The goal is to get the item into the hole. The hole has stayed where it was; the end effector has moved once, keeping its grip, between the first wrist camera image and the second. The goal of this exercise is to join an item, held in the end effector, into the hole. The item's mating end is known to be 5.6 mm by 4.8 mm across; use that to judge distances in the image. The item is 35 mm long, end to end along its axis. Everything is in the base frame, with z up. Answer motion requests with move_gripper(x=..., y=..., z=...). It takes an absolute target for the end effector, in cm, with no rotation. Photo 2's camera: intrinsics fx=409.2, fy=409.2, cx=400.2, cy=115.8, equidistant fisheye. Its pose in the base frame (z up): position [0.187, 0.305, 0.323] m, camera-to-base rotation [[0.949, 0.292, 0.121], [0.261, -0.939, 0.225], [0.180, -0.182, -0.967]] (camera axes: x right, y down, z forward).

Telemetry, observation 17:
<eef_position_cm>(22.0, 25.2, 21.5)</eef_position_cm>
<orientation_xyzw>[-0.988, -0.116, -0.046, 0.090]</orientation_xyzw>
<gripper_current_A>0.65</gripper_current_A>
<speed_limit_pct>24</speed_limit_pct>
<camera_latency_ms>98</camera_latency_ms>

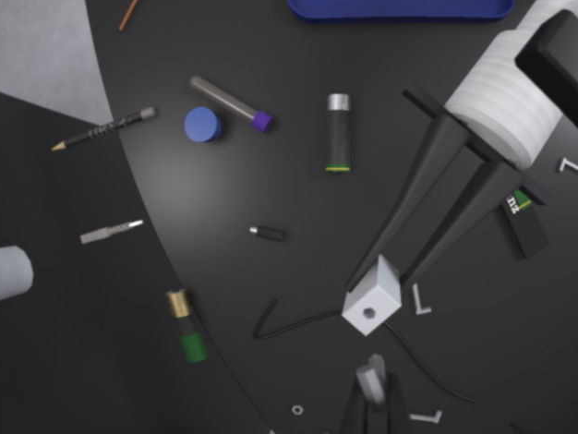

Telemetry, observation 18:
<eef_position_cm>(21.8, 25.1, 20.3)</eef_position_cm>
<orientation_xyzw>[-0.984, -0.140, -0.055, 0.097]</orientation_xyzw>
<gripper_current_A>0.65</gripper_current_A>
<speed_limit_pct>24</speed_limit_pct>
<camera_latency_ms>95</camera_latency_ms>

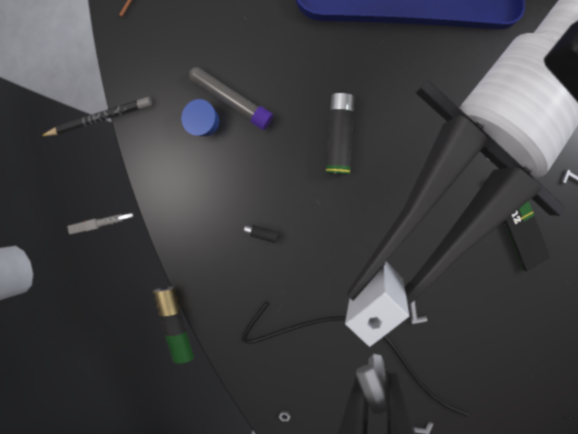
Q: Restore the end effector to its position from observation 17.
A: move_gripper(x=22.0, y=25.2, z=21.5)
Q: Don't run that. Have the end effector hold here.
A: move_gripper(x=21.8, y=25.1, z=20.3)
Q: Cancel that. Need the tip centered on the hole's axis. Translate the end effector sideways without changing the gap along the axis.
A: move_gripper(x=21.7, y=25.2, z=20.3)
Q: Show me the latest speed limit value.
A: 24%
